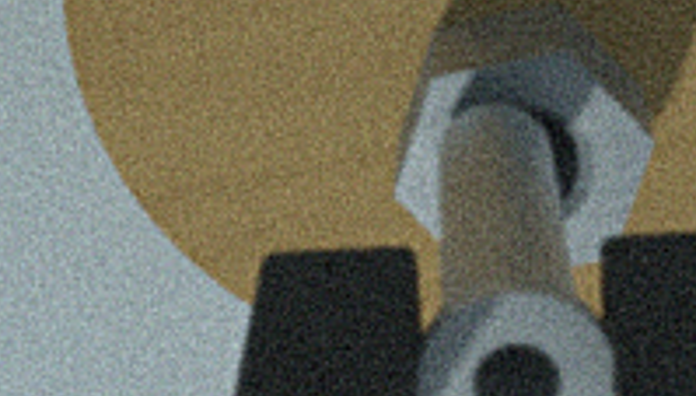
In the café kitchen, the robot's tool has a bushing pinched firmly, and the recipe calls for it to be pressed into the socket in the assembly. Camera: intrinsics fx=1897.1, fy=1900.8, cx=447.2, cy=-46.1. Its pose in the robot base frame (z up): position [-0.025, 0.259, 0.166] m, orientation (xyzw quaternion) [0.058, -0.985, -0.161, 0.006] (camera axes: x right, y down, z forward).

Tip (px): (493, 157)
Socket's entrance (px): (523, 169)
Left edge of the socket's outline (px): (466, 172)
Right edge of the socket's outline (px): (581, 166)
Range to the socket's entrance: 14.1 cm
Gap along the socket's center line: 2.0 mm
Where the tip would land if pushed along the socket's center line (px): (493, 145)

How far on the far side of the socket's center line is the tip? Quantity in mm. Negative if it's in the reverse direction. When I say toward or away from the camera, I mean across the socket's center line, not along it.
-2.1

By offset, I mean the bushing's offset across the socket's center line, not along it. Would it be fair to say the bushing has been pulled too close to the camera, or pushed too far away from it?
pulled

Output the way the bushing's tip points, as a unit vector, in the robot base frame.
[0.02, 0.03, -1.00]

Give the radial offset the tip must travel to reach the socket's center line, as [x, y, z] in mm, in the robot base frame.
[-2.5, 1.7, 0.0]

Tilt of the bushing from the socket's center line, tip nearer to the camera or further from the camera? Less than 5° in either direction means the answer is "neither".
neither

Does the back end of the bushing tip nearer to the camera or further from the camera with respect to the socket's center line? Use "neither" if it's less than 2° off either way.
neither

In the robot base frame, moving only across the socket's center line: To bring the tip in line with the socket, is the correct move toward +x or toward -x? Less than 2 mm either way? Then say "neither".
-x
